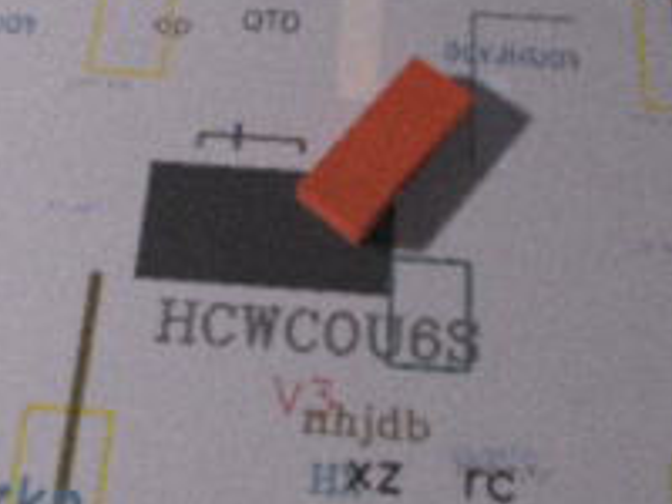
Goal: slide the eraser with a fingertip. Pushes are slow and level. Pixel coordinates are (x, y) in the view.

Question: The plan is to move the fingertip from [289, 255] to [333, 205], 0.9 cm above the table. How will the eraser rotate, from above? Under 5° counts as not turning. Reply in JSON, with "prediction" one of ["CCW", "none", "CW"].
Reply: {"prediction": "none"}
